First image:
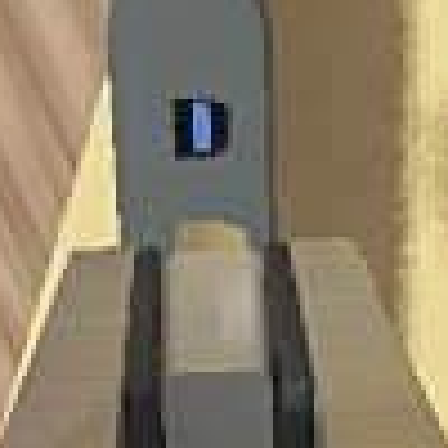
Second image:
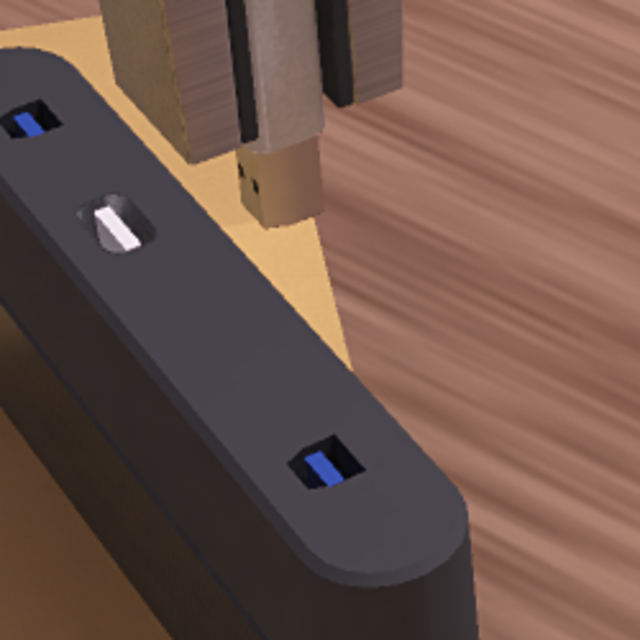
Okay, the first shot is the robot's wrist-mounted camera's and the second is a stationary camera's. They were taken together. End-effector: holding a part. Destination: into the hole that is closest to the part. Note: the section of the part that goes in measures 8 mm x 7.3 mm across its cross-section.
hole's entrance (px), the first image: (201, 128)
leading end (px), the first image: (212, 255)
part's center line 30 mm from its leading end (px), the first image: (217, 377)
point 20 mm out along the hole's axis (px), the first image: (206, 175)
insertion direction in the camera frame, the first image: [-0.04, -0.37, 0.93]
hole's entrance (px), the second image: (323, 464)
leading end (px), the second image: (280, 207)
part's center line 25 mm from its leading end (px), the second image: (262, 30)
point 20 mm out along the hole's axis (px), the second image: (308, 343)
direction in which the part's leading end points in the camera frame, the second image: [-0.03, 0.80, 0.60]
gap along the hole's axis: 39.1 mm
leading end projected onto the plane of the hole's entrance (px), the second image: (313, 451)
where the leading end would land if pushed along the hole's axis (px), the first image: (201, 149)

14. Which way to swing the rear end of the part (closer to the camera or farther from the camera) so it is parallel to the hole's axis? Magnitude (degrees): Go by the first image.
farther, 1°

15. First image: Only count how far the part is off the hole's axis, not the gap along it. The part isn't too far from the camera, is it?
Yes, it is.

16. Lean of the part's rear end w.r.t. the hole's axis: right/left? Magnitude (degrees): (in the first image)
left, 1°
